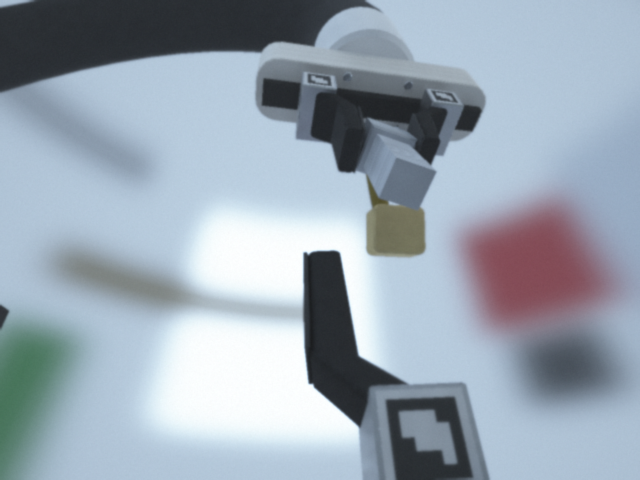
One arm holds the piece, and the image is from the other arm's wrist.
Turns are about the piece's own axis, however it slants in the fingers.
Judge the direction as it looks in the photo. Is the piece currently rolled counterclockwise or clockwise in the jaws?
clockwise

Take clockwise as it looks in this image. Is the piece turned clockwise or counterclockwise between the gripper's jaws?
clockwise

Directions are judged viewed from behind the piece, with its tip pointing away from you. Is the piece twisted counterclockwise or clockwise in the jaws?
counterclockwise
